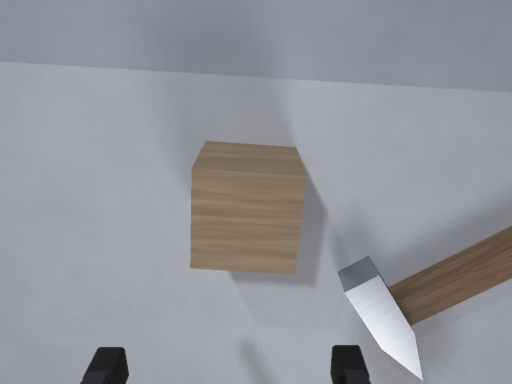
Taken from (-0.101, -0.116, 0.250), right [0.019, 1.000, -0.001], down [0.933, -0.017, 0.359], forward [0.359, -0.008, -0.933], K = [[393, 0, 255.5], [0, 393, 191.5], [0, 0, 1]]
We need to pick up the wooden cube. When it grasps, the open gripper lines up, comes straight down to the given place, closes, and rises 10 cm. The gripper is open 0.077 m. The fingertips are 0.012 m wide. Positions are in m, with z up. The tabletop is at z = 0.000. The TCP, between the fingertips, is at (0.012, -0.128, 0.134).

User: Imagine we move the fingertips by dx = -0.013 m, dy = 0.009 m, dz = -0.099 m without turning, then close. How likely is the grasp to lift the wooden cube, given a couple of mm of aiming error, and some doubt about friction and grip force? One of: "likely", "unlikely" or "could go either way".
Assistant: likely

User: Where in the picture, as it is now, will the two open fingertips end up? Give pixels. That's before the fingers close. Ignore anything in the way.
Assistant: (189, 218) and (317, 217)

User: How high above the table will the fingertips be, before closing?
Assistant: 0.034 m
